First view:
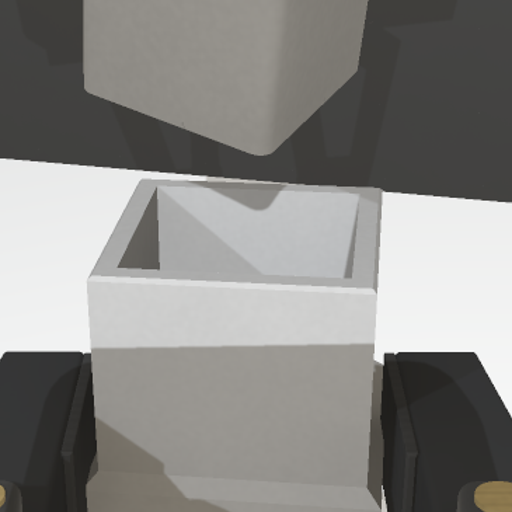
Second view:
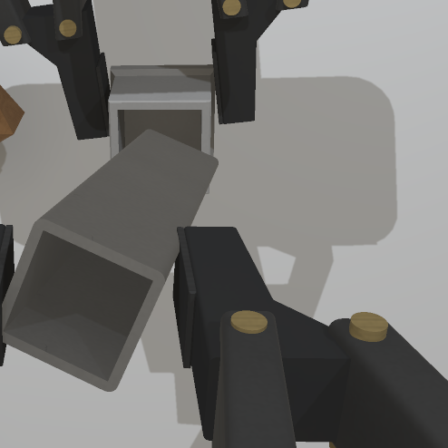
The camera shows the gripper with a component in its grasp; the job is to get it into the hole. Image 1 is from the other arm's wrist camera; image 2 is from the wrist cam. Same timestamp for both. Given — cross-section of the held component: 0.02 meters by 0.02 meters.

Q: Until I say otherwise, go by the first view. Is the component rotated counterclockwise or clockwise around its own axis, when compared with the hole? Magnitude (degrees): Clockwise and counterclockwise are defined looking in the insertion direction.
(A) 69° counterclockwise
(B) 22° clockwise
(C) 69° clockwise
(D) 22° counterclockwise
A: B
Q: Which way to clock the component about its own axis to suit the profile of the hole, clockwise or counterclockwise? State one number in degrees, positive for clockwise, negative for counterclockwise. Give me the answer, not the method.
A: -22
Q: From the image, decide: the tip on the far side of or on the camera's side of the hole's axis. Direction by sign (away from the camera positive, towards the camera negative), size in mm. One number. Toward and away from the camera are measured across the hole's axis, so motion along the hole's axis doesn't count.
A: 2.6
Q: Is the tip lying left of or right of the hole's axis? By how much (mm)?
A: left, 2.1 mm
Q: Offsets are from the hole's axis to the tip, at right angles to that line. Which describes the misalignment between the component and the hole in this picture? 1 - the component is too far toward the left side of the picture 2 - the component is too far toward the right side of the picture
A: 1
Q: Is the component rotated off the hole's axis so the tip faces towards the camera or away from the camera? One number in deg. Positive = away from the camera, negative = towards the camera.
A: 14
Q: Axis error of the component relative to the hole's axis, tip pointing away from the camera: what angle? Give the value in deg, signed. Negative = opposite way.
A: 14
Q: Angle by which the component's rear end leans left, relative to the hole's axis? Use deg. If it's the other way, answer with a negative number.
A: -4
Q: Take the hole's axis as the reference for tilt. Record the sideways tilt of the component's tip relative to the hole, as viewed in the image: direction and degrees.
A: Left, 4°
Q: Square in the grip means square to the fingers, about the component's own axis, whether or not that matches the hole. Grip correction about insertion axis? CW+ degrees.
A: -21°
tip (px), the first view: (223, 77)
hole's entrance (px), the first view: (246, 228)
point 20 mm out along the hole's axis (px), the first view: (246, 26)
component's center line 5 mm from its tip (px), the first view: (227, 29)
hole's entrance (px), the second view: (159, 148)
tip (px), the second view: (167, 179)
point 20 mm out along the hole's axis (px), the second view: (156, 180)
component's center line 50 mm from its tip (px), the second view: (132, 228)
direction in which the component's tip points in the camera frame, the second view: [0.22, -0.23, 0.95]
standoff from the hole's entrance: 14.5 mm
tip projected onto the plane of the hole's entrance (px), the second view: (169, 156)
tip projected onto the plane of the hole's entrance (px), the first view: (224, 218)
